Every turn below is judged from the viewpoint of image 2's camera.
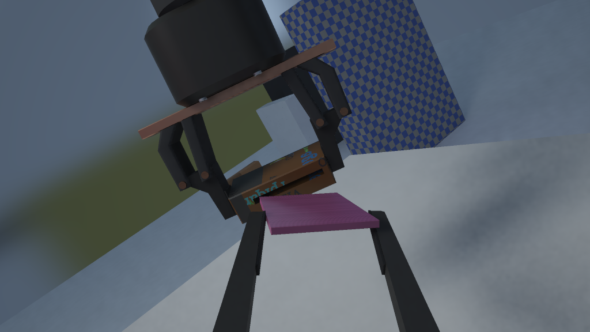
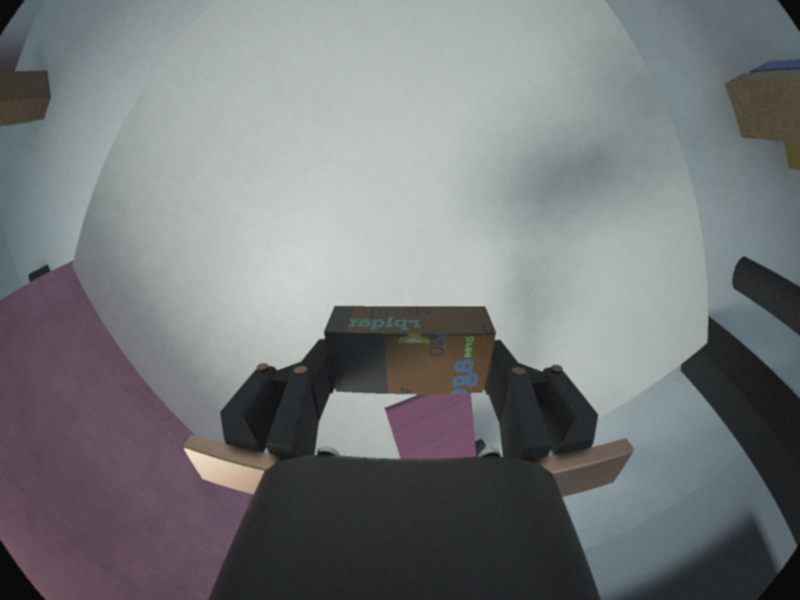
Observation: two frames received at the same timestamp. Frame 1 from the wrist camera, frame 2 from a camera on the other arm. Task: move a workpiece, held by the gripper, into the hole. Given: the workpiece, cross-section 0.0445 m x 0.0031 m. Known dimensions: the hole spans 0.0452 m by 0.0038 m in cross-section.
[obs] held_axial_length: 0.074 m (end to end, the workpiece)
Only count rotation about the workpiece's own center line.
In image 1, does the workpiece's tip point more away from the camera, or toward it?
away
